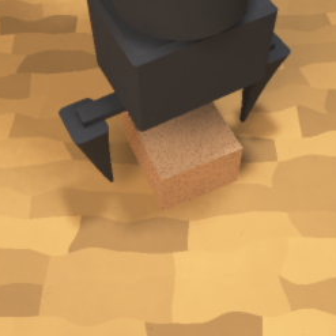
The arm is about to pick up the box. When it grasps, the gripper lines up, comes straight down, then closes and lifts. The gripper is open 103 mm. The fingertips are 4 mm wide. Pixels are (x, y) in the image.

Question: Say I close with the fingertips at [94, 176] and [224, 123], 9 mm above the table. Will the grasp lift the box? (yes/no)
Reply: yes
